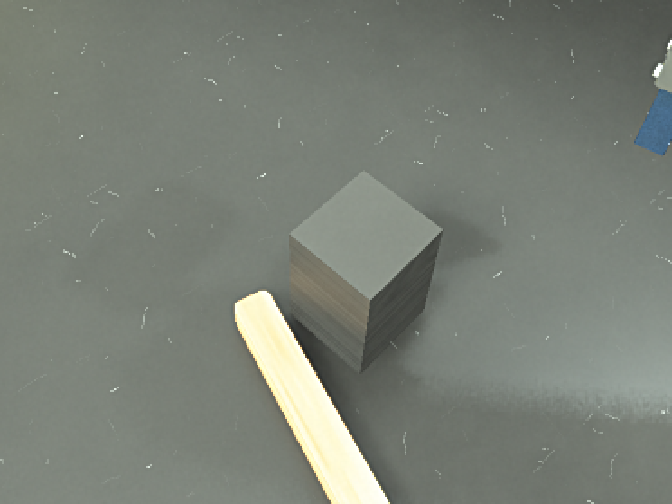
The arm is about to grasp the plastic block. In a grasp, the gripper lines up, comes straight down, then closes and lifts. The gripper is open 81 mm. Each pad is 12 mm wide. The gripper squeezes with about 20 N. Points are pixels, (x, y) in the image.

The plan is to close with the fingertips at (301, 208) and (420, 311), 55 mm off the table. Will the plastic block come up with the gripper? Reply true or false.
true
